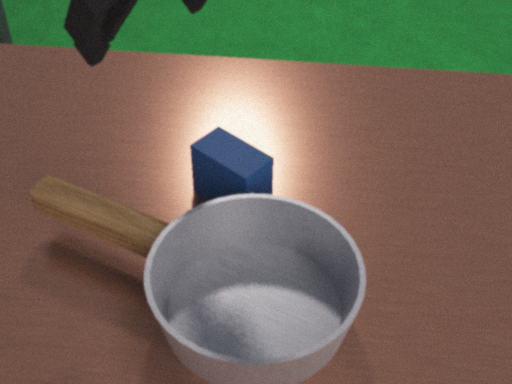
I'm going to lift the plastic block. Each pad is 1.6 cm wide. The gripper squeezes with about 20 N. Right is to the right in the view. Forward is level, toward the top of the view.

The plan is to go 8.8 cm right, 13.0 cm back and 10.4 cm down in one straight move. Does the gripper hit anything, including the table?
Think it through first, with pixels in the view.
Path of the gripper's tip: (140, 25) to (273, 280)
Height above the table: 12.1 cm to 1.7 cm
After 15.1 cm, a finger hits the pan at (299, 202).
Answer: Yes.
